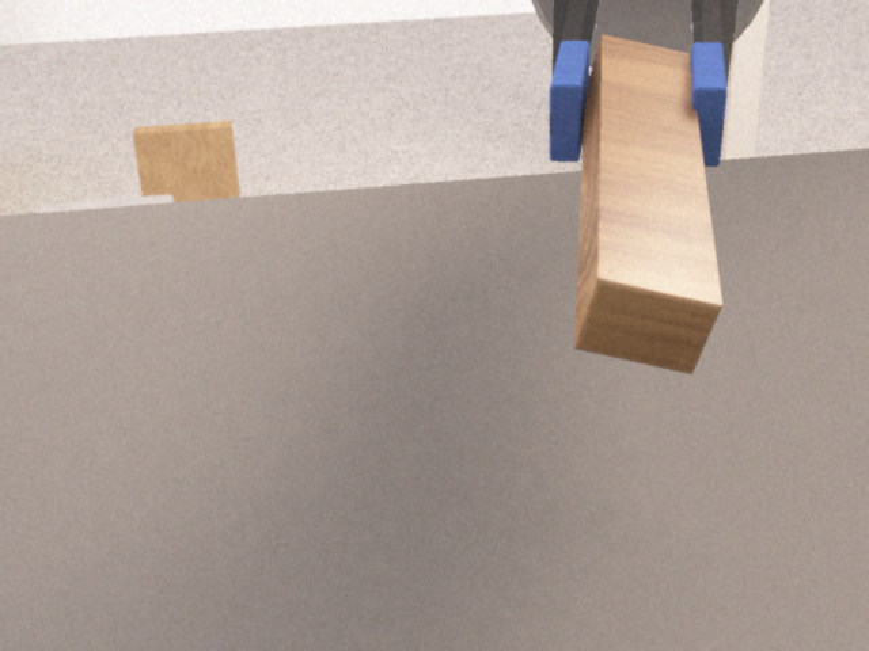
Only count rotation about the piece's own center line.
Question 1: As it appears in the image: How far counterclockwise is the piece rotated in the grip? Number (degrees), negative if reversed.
-14
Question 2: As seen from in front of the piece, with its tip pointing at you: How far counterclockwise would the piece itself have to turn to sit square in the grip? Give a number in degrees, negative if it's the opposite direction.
14
